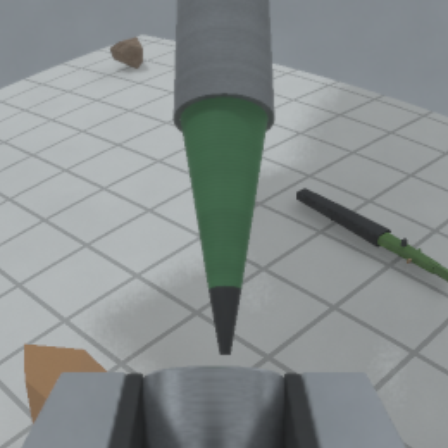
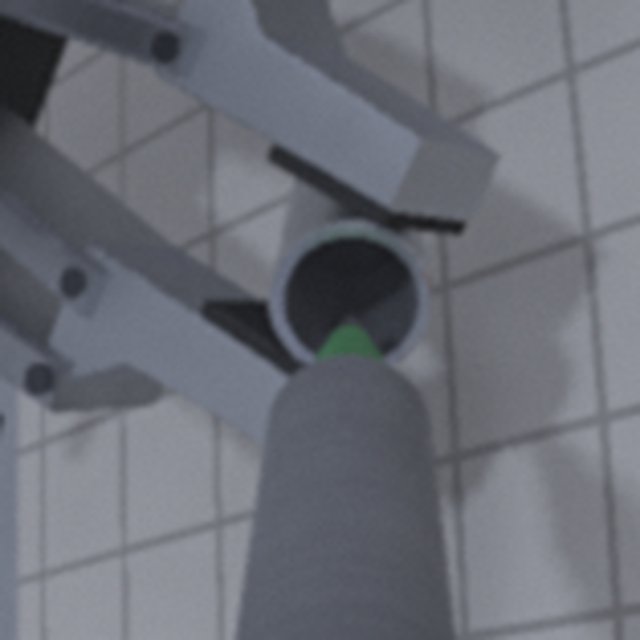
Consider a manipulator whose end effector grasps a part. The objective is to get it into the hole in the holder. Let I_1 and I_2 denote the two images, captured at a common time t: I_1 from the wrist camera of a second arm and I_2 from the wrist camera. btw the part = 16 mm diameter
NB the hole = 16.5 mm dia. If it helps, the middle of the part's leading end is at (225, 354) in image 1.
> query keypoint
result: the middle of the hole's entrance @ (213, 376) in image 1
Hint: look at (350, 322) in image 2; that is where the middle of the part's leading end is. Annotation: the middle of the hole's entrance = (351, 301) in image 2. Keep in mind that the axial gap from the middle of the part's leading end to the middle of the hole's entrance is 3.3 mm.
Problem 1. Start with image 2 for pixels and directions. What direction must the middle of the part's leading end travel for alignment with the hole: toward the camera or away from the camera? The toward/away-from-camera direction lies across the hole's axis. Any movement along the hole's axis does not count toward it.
Toward

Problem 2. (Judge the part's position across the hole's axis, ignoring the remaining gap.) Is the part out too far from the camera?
Yes

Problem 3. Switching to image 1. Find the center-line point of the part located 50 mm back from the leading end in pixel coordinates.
(223, 59)

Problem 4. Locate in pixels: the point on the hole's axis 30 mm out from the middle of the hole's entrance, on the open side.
(213, 180)

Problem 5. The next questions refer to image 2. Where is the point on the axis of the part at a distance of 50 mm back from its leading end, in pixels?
(348, 480)

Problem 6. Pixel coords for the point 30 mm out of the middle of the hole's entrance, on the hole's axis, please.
(350, 379)

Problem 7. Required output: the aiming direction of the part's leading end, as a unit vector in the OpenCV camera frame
[0.02, -0.52, 0.86]

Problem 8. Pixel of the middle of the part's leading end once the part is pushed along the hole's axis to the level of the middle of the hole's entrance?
(350, 315)

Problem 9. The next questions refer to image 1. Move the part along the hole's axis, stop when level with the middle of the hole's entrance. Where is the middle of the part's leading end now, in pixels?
(225, 377)
